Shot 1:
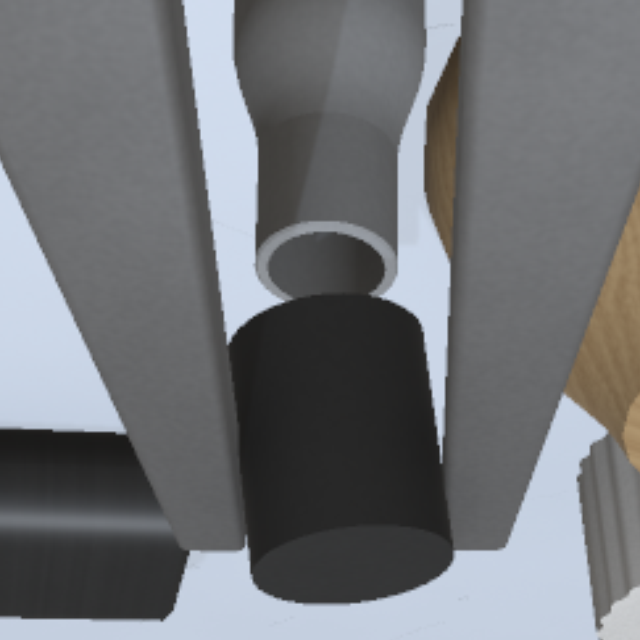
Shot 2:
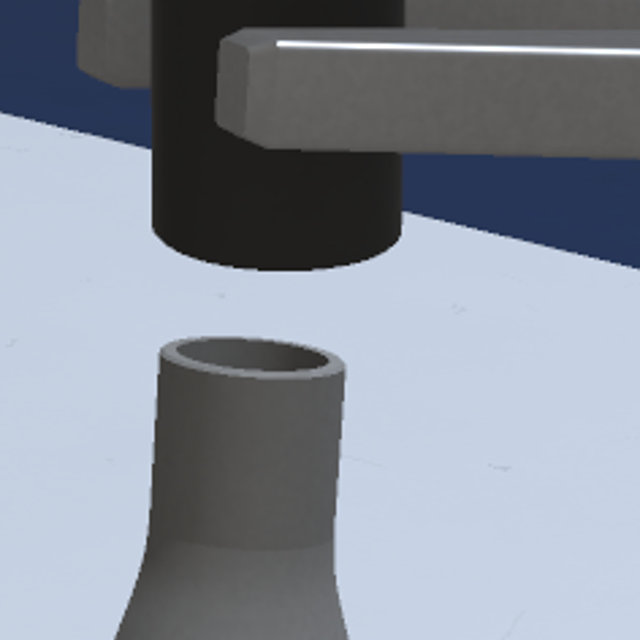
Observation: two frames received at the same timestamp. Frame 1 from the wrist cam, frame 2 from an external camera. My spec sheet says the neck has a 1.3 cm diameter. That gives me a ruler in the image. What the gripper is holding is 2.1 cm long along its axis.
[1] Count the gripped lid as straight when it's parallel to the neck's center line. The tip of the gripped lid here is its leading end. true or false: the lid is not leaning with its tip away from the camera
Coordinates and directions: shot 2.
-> false
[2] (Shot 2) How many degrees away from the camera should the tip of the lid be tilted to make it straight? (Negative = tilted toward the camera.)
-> -9°
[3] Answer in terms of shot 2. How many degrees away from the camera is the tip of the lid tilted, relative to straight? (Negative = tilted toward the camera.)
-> 9°
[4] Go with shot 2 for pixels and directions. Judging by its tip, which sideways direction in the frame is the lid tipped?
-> Right
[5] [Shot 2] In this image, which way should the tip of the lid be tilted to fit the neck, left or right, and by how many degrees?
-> Left, 3 degrees
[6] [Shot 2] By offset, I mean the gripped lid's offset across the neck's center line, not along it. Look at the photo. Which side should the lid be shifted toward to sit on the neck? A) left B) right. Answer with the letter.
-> A
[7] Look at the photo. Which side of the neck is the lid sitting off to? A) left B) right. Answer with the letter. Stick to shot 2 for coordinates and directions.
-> B
